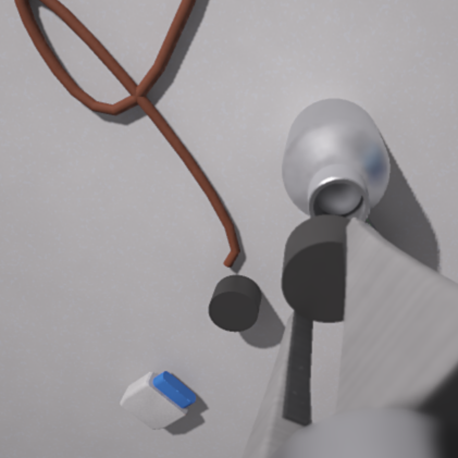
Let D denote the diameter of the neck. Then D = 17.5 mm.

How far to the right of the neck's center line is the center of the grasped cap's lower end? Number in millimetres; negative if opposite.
-4
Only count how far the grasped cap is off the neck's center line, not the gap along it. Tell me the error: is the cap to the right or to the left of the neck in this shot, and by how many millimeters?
To the left, 4 millimeters
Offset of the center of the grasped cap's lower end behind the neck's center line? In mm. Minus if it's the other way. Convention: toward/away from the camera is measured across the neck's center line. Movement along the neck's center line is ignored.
+5
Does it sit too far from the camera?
Yes.
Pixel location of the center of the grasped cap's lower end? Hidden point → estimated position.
x=327, y=253
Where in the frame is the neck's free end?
x=339, y=207
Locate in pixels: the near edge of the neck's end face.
x=337, y=177
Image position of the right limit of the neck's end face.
x=370, y=205
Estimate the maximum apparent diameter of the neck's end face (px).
63
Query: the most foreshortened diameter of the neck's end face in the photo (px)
58
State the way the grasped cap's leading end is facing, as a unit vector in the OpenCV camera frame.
[-0.03, -0.48, 0.88]
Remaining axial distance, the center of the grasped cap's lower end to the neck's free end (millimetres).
18 mm
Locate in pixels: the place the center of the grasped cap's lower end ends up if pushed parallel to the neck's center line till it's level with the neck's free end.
x=327, y=223
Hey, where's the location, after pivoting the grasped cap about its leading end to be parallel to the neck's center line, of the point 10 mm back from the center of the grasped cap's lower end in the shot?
x=328, y=274
